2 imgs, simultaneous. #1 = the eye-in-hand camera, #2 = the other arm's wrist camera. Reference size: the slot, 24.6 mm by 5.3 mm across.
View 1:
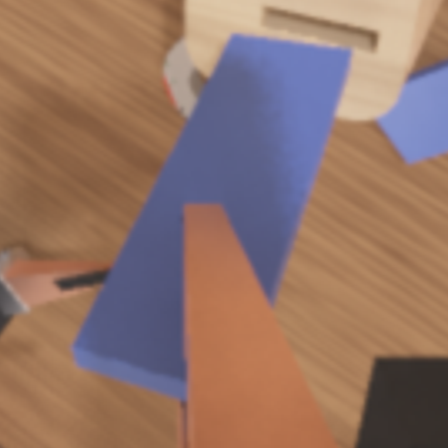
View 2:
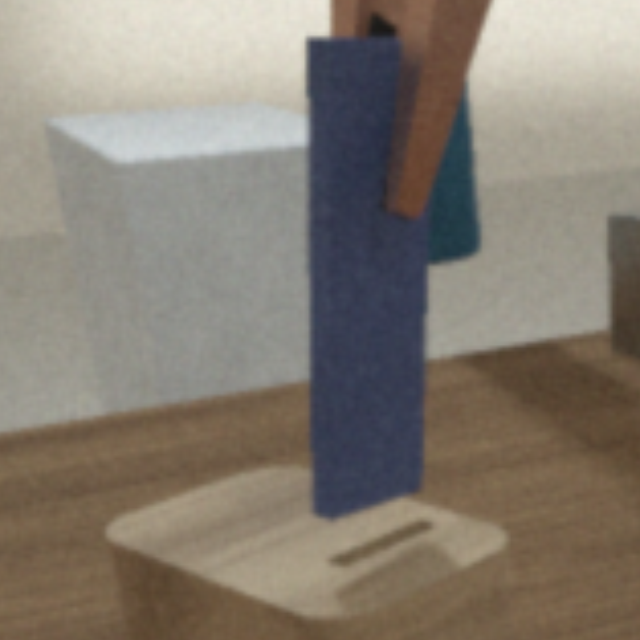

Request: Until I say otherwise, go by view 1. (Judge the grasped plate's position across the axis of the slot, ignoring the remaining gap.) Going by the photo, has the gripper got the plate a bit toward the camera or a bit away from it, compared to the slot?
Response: A bit away from the camera, 1.3 mm.
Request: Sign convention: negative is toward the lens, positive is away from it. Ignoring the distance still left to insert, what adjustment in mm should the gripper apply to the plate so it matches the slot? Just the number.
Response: -1.3
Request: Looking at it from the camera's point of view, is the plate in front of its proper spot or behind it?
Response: behind
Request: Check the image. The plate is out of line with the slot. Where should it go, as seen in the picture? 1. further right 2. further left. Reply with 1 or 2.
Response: 1
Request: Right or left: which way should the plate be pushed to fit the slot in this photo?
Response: It should be pushed to the right.
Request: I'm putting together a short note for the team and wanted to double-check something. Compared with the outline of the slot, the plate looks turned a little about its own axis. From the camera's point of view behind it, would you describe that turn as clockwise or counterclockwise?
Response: Counterclockwise
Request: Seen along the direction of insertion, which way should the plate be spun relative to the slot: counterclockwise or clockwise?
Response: It should be spun clockwise.
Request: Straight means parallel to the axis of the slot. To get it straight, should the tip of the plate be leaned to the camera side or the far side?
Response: Lean it 2° to the far side.
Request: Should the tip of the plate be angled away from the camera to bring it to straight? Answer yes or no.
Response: yes
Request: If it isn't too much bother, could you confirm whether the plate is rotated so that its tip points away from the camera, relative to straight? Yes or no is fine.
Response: No
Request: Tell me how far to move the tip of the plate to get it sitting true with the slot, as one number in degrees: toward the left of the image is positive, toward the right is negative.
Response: -6°
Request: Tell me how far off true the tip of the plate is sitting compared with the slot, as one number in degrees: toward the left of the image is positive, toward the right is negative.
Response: 6°
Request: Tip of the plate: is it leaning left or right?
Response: Left.
